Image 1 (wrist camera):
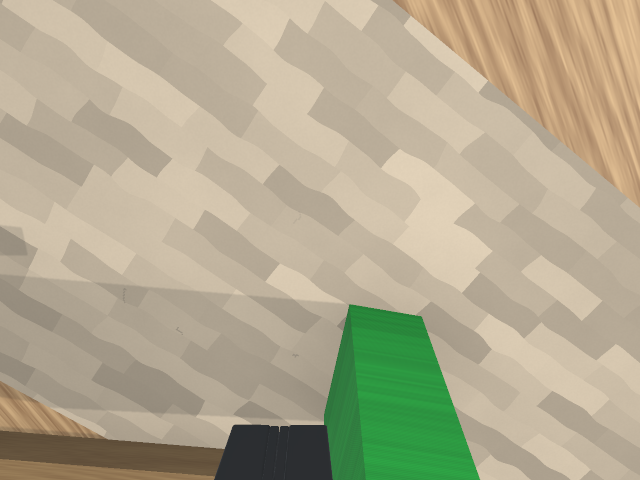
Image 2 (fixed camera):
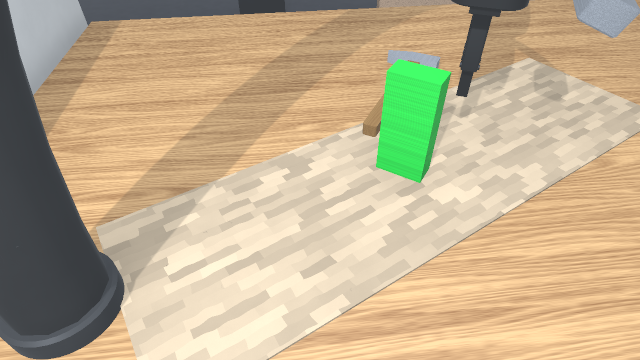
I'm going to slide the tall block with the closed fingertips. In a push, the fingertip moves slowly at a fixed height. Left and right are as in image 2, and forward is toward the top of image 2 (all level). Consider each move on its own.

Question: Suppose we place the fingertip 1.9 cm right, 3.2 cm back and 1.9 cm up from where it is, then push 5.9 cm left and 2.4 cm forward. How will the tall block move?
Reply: It starts to tip over.

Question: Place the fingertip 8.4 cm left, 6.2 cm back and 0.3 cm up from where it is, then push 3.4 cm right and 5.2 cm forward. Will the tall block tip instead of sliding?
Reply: Yes.
